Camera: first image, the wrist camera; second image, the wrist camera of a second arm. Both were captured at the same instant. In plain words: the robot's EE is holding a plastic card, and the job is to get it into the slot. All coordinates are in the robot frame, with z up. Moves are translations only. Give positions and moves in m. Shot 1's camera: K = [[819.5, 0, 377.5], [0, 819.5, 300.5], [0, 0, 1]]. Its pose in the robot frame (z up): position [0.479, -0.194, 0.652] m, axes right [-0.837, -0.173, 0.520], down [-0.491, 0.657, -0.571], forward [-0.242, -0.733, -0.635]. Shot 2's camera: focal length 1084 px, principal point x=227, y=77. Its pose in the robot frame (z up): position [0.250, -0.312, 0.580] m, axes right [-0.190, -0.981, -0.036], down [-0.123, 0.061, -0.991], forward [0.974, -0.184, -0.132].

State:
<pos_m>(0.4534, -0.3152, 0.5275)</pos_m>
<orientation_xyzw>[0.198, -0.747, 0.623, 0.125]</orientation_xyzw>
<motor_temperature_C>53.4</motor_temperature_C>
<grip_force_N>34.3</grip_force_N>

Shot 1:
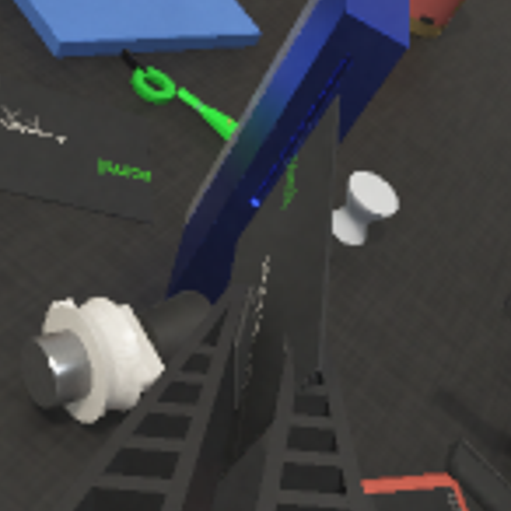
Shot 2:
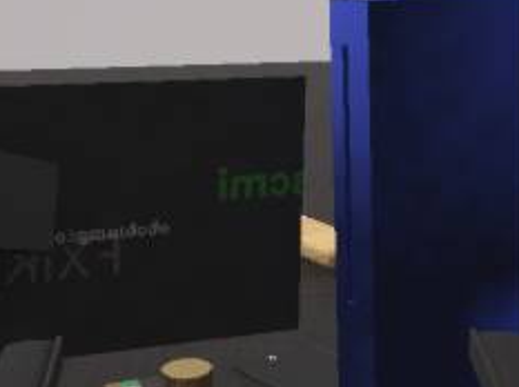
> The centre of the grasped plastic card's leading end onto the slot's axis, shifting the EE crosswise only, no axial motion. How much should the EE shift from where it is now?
(-0.0004, -0.0001, 0.0049)
